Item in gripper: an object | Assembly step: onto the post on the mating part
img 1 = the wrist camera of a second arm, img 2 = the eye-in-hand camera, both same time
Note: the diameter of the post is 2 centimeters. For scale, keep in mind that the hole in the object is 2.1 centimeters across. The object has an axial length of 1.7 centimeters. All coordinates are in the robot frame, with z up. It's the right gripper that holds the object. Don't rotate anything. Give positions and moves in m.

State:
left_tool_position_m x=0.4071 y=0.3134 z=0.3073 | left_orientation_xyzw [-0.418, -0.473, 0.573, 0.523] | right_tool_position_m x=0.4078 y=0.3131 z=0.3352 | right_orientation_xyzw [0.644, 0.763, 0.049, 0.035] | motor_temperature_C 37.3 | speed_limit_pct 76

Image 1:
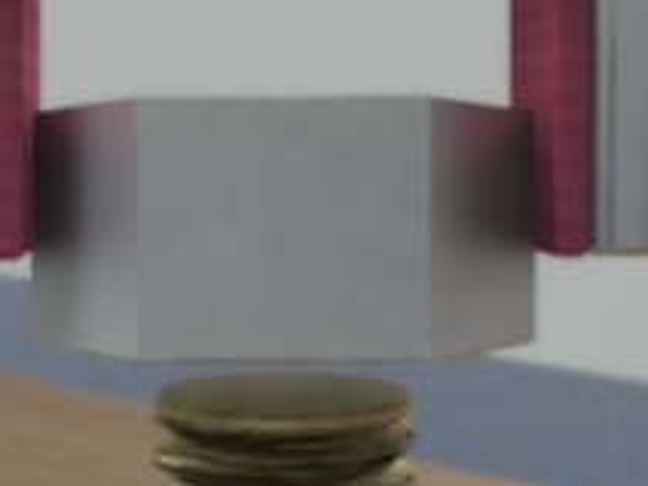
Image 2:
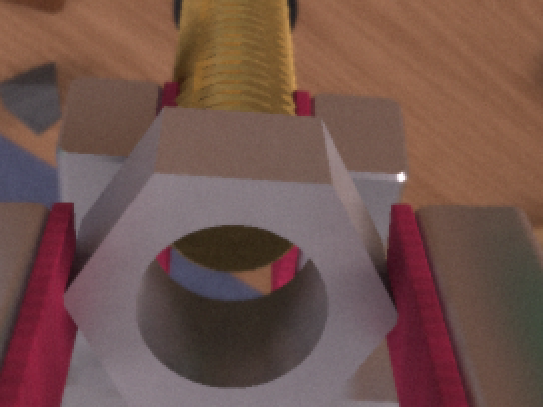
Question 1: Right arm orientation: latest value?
[0.644, 0.763, 0.049, 0.035]
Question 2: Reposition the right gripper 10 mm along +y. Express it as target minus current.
x=0.0000 y=0.0100 z=0.0000
